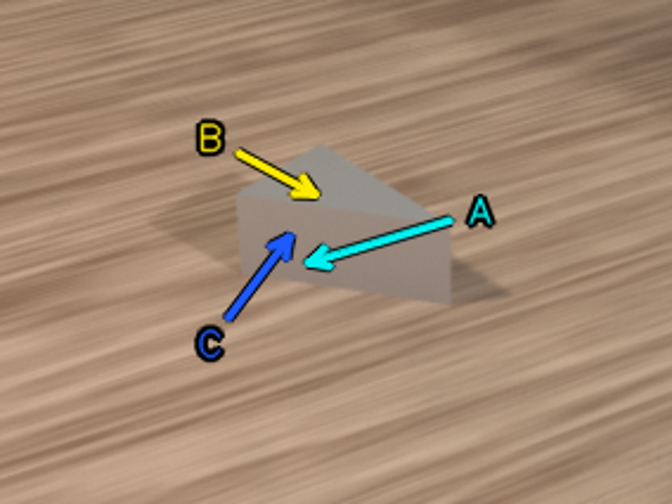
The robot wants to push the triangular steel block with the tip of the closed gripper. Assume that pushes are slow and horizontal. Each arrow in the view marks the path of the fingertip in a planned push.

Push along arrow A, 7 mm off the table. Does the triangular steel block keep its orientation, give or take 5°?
No
